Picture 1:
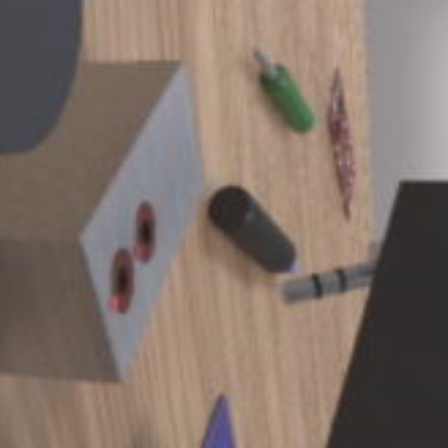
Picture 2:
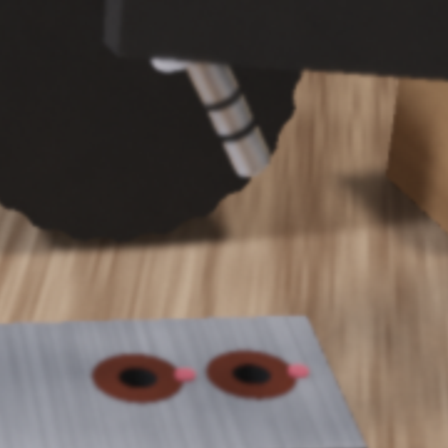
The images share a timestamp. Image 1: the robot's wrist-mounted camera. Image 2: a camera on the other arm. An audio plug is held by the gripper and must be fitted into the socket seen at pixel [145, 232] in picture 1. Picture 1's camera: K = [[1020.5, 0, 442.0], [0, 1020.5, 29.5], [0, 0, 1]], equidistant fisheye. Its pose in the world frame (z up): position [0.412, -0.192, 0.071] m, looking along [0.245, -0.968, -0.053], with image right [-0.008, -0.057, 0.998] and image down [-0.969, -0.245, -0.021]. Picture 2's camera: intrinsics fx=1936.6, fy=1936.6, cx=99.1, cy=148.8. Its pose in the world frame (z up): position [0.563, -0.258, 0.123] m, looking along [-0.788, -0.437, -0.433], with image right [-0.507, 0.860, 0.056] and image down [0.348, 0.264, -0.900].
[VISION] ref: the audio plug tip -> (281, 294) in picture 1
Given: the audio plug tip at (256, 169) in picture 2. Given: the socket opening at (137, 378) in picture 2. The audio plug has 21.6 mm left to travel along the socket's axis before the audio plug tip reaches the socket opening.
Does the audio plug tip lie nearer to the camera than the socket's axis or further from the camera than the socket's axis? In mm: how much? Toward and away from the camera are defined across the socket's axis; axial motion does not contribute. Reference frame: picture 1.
Nearer, 6.9 mm

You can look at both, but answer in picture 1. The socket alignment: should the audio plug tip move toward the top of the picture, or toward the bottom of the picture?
Up

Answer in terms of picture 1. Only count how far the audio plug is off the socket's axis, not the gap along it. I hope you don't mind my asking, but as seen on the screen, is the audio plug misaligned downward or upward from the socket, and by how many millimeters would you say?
Downward, 8.1 mm

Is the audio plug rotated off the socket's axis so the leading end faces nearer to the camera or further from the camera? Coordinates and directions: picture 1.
Nearer

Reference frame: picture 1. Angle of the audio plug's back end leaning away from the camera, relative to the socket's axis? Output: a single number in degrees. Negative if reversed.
25

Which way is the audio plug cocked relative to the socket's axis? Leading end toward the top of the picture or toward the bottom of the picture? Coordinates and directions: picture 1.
Down

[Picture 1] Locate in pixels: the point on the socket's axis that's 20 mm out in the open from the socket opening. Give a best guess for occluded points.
(280, 234)

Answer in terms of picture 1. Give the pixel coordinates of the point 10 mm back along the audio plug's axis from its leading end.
(351, 277)

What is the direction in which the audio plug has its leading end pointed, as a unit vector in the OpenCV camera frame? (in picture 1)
[-0.90, 0.14, -0.41]

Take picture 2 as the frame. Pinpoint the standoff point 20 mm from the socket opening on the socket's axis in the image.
(151, 196)

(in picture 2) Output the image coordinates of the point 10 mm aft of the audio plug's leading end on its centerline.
(214, 81)

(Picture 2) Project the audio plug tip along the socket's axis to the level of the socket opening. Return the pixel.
(236, 363)

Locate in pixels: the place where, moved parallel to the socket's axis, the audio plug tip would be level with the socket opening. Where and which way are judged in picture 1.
(127, 289)

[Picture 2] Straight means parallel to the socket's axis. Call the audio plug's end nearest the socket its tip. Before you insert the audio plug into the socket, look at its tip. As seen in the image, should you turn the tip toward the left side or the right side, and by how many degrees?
The left side, 28 degrees
